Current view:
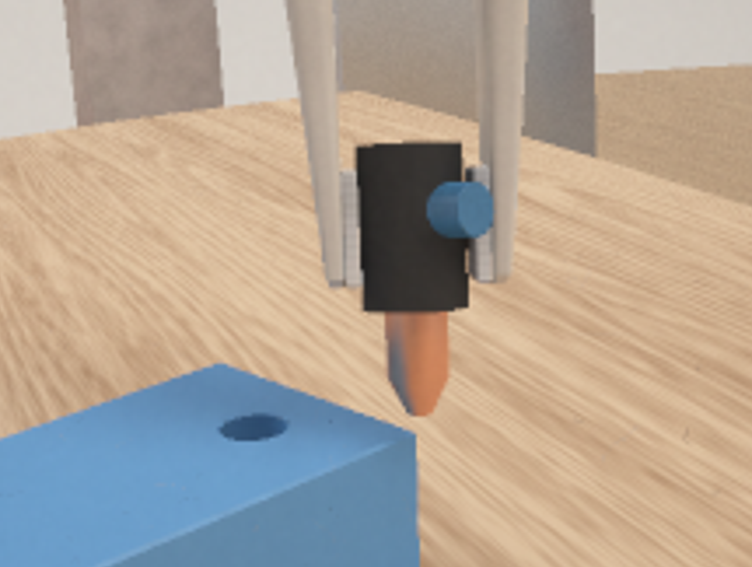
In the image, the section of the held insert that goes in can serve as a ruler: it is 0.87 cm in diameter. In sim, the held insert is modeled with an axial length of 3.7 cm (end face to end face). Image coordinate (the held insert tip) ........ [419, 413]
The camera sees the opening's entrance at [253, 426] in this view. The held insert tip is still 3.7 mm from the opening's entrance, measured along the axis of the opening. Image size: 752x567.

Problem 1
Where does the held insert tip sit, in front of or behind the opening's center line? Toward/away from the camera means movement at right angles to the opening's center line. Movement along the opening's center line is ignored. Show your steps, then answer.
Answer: Leading end at [419, 413], opening at [253, 426]
Gap along the axis ≈ 3.7 mm
Pushed straight in, it lands at [420, 438]
Its miss has a component of 20.6 px toward the viewer
Scale that way ≈ 2.75 px/mm
Offset = 20.6 / 2.75 = 7.5 mm
=> in front

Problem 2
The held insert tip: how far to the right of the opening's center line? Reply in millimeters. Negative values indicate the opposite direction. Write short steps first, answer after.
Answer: Leading end at [419, 413], opening at [253, 426]
Gap along the axis ≈ 3.7 mm
Pushed straight in, it lands at [420, 438]
Its miss has a component of 166.0 px to the right
Scale that way ≈ 6.97 px/mm
Offset = 166.0 / 6.97 = 23.8 mm
=> 23.8

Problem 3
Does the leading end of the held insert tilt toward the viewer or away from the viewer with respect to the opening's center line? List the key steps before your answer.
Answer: If it were straight, the held insert would be seen about 68° from end-on
It's seen about 79° from end-on
Its tail end leans 79 - 68 = 11° away from the viewer, so its leading end points toward the viewer
=> toward

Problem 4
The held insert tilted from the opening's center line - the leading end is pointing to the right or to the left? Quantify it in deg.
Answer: 0°

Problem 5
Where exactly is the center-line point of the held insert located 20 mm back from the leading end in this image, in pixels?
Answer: [414, 270]

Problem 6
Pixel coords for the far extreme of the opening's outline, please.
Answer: [255, 413]

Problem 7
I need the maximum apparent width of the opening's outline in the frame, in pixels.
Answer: 68 px

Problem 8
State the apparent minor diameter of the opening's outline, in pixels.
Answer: 26 px

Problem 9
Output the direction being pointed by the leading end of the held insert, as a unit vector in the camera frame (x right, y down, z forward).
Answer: [0.06, 0.98, 0.21]

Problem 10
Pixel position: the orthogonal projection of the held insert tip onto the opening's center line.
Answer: [251, 403]

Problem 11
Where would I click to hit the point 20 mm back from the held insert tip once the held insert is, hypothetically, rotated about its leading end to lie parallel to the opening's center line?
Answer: [415, 275]
